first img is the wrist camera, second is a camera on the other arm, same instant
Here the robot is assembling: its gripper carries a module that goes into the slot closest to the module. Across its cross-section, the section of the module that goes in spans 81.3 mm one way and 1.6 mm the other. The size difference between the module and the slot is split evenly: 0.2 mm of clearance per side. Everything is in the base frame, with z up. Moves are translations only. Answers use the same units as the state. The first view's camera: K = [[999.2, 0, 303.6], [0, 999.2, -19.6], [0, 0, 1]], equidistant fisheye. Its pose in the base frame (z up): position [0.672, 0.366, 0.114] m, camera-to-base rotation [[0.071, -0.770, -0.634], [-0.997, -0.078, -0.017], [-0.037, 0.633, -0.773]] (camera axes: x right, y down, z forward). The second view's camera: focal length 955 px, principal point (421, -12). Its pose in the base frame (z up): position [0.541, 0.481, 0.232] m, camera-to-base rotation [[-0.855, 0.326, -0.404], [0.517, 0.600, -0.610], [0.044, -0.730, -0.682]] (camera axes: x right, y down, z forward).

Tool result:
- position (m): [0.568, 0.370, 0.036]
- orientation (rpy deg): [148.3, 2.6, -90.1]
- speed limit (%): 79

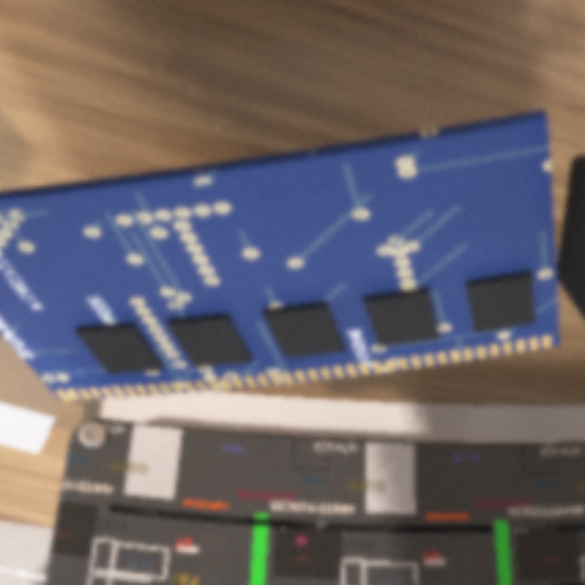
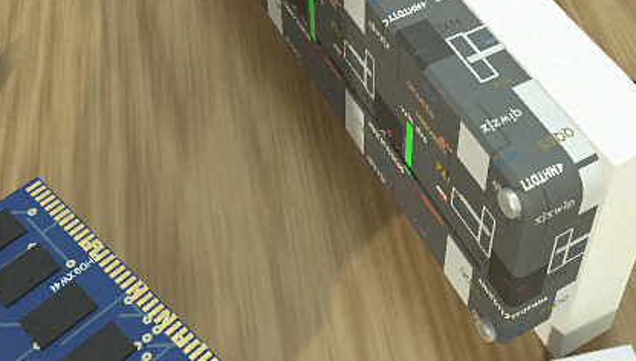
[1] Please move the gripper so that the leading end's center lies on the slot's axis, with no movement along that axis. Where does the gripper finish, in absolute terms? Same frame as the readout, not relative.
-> [0.568, 0.365, 0.037]
